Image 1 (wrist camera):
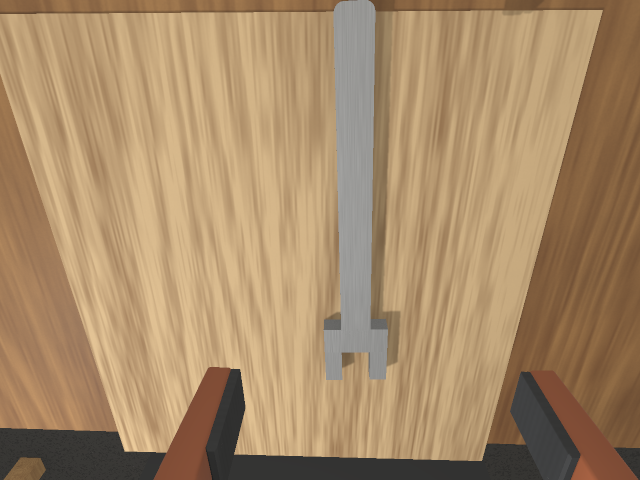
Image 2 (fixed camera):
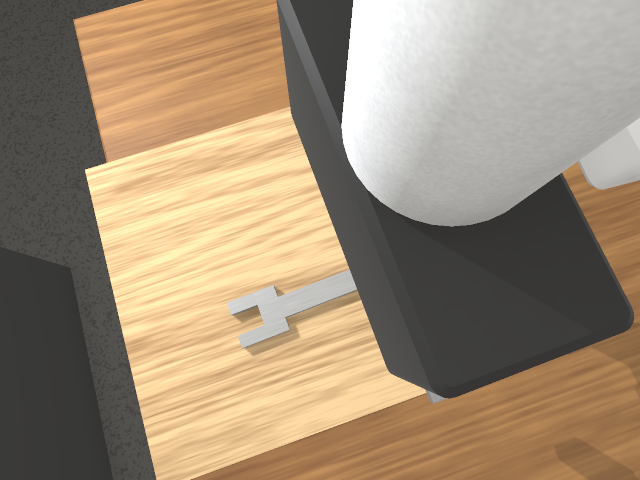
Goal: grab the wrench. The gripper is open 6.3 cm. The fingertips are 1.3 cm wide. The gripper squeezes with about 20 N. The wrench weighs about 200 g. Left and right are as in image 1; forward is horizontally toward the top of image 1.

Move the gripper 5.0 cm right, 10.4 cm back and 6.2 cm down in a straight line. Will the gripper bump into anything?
No.
